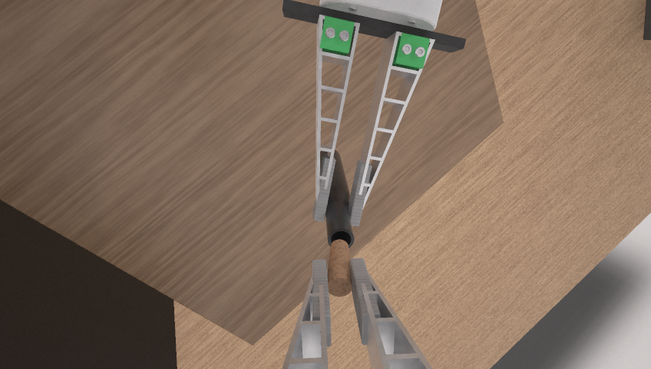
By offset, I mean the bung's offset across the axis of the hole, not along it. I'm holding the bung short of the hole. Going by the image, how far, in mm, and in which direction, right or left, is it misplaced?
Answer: 1.4 mm, left

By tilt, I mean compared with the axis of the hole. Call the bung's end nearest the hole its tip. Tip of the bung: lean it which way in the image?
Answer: Left

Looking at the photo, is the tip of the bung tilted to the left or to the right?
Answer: To the right.

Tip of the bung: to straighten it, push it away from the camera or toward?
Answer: Away
